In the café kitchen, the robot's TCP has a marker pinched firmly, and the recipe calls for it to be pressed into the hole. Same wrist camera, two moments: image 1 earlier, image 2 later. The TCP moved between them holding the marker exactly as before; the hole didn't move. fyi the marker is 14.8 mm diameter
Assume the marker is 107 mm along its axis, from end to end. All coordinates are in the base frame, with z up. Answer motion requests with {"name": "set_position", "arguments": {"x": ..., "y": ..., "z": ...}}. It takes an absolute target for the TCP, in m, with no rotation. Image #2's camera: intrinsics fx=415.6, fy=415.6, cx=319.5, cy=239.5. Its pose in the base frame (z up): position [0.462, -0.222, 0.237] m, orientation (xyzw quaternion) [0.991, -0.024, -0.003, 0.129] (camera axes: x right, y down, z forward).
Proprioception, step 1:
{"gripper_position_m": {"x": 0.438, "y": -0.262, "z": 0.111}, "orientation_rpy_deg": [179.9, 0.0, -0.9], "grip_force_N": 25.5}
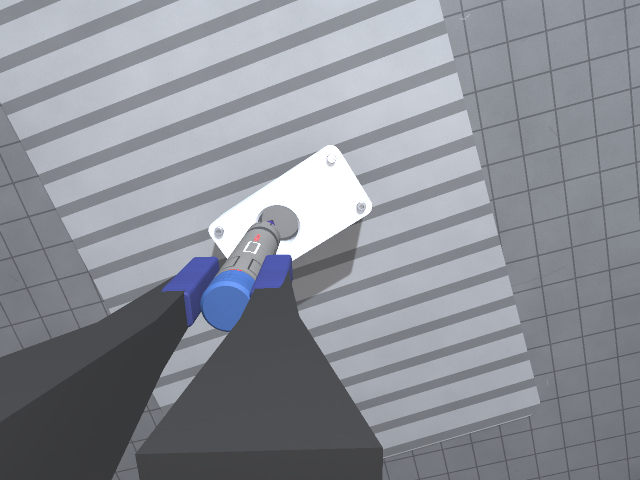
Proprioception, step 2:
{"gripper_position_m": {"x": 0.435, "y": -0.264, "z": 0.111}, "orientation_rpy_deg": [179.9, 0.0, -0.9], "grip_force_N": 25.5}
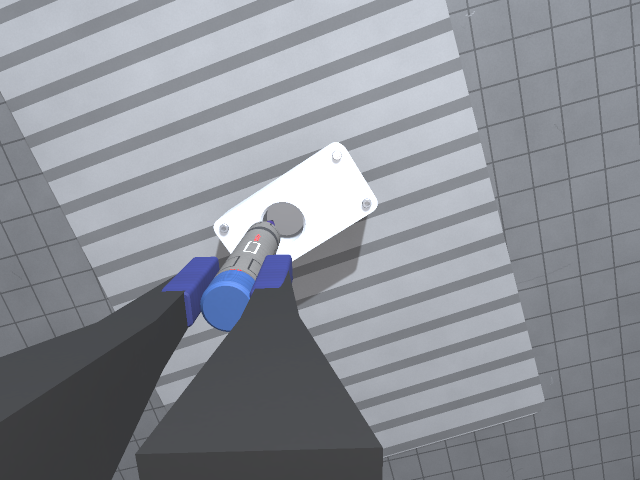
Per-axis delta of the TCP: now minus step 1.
{"x": -0.003, "y": -0.002, "z": 0.000}

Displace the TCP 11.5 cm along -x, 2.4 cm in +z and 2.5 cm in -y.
{"name": "set_position", "arguments": {"x": 0.320, "y": -0.289, "z": 0.135}}

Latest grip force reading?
25.5 N
